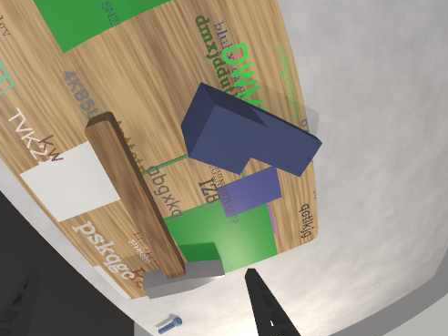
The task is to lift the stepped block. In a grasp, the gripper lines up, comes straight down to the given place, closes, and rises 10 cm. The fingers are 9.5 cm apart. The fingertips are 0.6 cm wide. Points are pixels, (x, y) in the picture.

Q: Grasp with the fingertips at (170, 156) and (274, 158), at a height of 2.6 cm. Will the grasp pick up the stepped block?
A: No.
